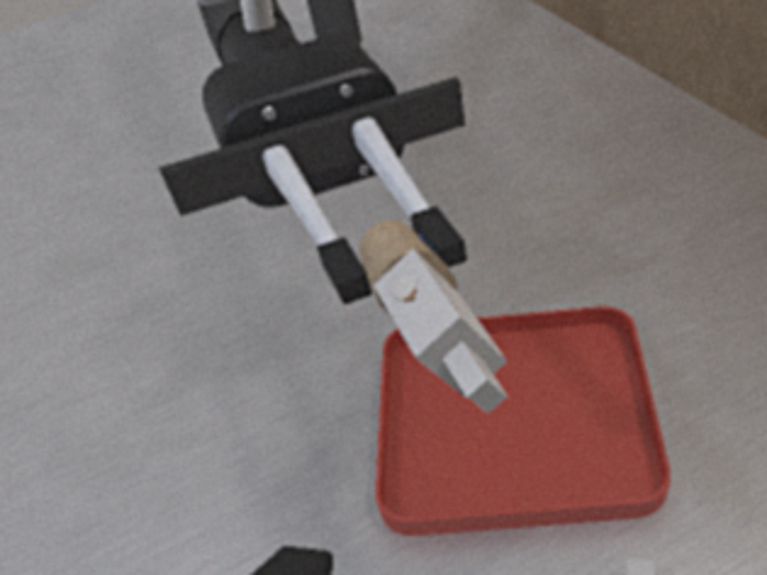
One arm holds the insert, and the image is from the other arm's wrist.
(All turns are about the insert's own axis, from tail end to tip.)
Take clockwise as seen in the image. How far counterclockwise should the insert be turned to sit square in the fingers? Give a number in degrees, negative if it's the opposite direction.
-29
